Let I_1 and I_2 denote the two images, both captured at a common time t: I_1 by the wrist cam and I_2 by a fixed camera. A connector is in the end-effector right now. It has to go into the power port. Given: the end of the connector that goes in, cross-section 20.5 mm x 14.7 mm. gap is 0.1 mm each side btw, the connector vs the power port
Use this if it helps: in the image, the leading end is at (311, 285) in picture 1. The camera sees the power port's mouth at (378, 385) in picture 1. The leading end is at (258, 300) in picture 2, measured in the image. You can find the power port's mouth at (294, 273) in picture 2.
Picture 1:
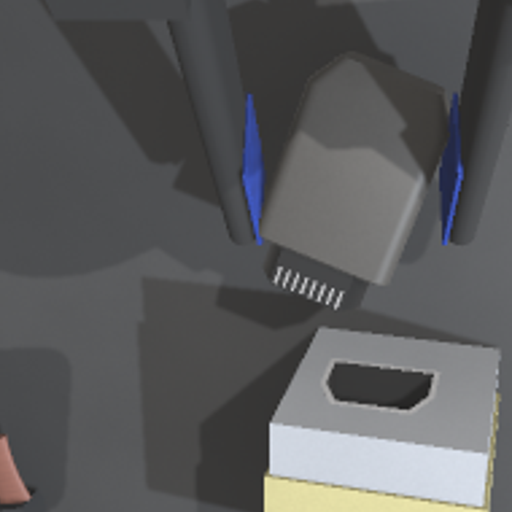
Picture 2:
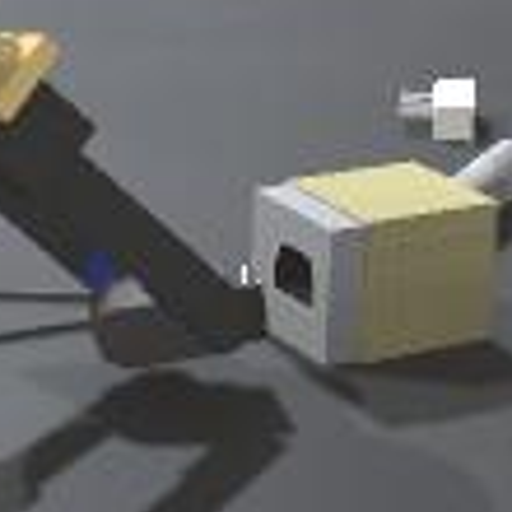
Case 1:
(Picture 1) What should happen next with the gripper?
Swing the connector's rear end 19° left and 3° to the near side, pivoting on its leading end. Shift the connector 14 mm right and 3 mm to the near side. Then push it straight in.
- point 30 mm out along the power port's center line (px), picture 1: (384, 247)
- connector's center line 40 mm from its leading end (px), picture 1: (385, 95)
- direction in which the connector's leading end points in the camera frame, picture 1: [-0.35, 0.89, 0.27]
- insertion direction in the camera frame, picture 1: [-0.03, 0.94, 0.35]
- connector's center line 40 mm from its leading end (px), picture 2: (112, 324)
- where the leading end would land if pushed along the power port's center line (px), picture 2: (321, 289)
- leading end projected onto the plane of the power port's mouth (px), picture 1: (310, 377)
